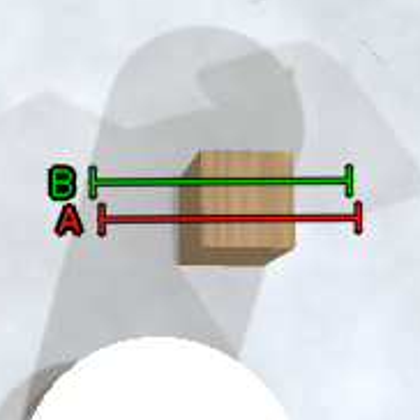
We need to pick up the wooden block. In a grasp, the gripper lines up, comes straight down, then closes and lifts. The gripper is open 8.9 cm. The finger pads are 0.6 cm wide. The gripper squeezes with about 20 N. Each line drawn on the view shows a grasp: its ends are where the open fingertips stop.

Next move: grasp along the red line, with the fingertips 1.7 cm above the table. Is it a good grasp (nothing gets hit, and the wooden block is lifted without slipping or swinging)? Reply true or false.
true
